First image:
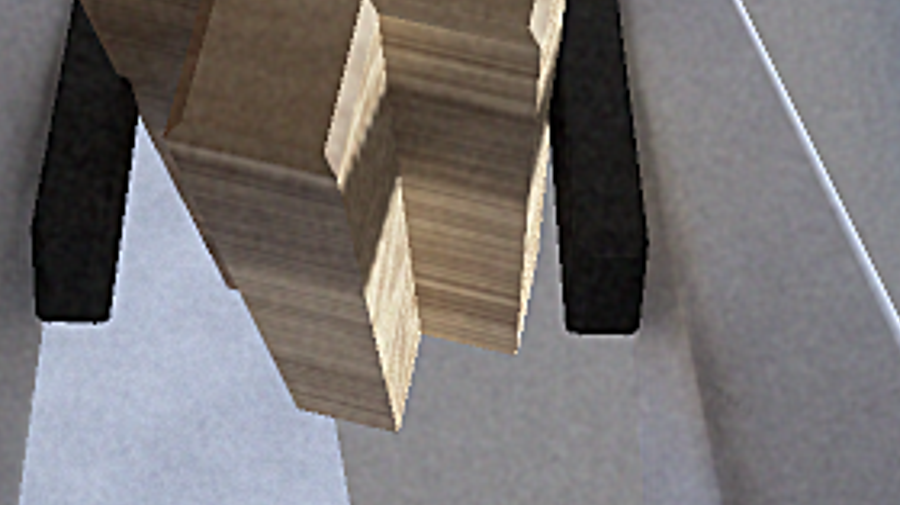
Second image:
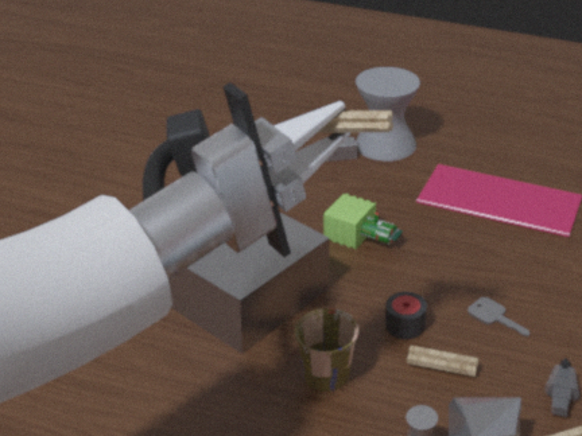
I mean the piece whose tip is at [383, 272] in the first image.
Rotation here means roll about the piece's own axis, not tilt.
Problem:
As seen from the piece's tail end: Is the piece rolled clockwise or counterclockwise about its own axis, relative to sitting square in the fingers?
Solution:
Clockwise
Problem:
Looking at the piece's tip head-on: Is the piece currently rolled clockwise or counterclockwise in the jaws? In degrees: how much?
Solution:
Counterclockwise, 12°
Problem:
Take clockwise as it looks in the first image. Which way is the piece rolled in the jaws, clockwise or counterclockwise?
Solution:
Clockwise
